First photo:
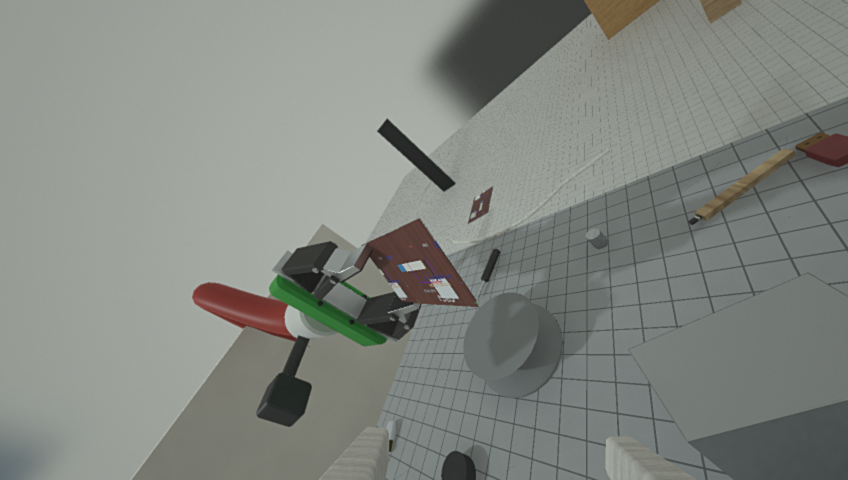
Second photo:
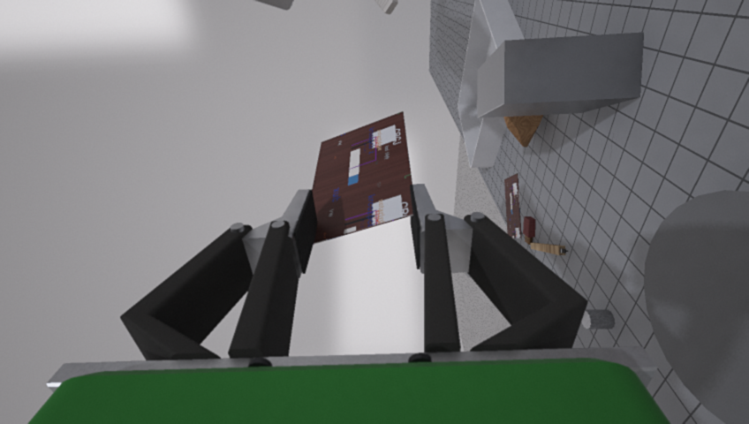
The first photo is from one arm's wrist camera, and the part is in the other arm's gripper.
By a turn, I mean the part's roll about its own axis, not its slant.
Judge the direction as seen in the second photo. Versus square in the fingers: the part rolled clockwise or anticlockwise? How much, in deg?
anticlockwise, 19°
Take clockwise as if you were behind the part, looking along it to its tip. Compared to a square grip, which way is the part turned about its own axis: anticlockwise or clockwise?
anticlockwise
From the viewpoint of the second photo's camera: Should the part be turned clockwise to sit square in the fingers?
yes
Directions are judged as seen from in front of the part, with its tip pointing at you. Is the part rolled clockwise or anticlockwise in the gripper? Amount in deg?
clockwise, 19°
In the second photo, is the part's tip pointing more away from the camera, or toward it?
away
